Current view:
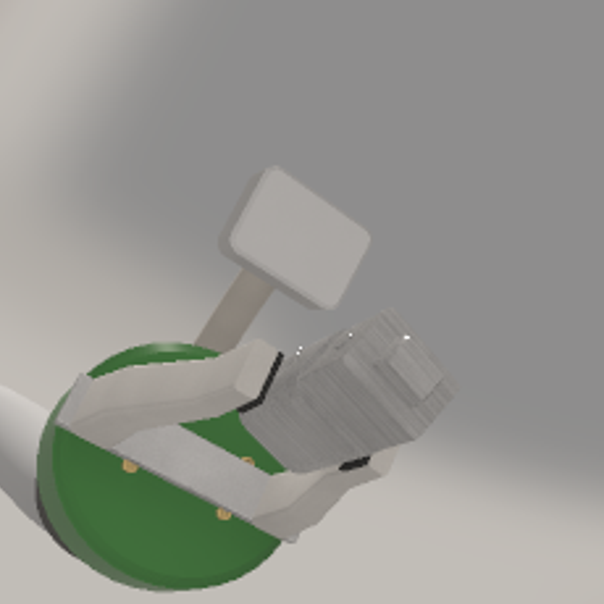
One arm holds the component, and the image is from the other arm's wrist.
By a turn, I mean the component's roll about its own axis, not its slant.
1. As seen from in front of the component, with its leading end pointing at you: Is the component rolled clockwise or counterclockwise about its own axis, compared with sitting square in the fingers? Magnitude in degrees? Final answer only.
Clockwise, 17°
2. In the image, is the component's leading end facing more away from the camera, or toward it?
Toward
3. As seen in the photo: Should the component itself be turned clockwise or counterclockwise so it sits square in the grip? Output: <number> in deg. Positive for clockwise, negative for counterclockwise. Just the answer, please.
-17
